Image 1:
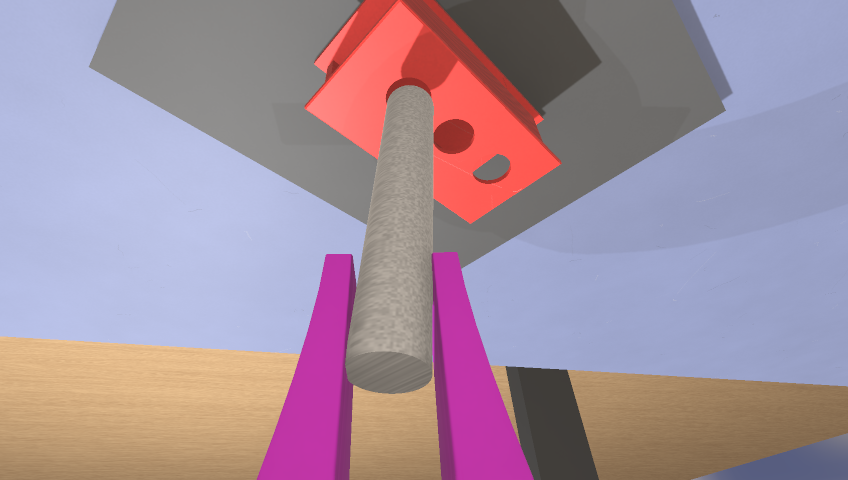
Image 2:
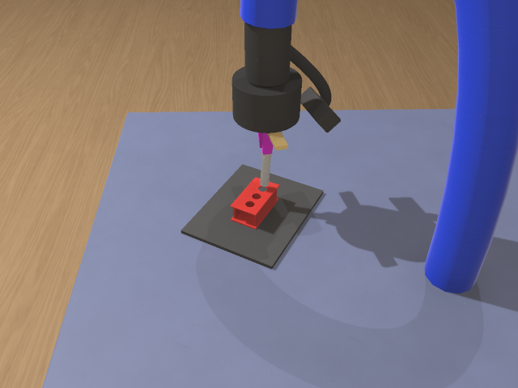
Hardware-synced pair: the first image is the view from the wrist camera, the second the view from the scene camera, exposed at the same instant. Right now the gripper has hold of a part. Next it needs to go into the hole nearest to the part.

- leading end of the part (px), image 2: (264, 184)
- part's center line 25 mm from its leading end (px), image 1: (405, 167)
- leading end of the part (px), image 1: (410, 107)
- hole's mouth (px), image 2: (262, 188)
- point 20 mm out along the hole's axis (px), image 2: (263, 176)
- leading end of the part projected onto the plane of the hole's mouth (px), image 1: (409, 92)
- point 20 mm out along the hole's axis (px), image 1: (411, 146)
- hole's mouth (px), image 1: (408, 99)
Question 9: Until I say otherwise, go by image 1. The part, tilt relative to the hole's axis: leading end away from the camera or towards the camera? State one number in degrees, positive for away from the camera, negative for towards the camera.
4.7
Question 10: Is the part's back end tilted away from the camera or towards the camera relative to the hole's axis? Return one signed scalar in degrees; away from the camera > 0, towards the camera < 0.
-4.7
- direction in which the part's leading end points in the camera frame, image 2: [-0.06, 0.82, 0.56]
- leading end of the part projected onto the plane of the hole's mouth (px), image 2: (264, 188)
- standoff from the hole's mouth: 7.2 mm
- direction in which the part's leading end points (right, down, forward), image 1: [0.02, -0.71, 0.70]
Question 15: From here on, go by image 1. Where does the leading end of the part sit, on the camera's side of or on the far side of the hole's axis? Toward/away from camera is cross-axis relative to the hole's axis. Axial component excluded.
camera's side
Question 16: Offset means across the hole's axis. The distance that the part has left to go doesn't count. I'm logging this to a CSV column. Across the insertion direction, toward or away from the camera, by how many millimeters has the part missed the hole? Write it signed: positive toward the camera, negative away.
2.0
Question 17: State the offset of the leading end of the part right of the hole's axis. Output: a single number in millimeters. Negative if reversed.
0.2
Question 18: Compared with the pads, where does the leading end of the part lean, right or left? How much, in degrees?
4.7° right
